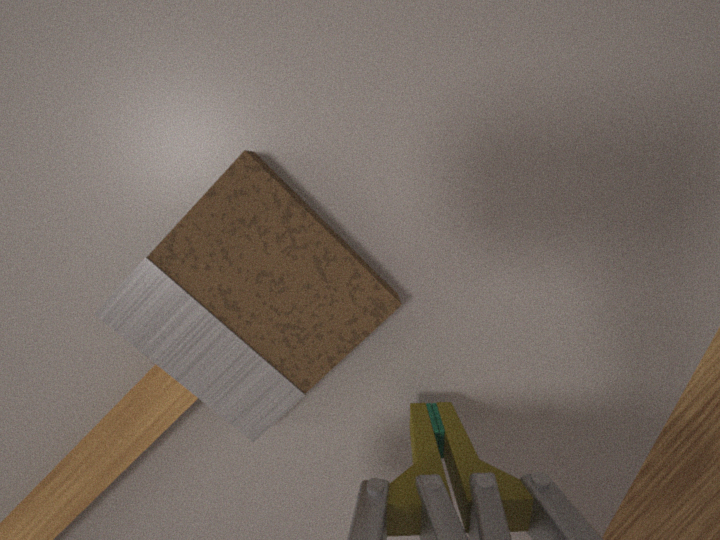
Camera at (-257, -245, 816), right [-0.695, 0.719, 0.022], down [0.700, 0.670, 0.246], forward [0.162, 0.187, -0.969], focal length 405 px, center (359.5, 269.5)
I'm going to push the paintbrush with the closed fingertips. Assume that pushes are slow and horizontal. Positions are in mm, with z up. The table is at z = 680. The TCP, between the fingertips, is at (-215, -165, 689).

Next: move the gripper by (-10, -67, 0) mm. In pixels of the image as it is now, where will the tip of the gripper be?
(310, 270)

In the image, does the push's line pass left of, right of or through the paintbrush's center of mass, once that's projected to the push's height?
Right of it

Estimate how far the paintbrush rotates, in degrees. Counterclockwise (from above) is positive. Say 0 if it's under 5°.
18
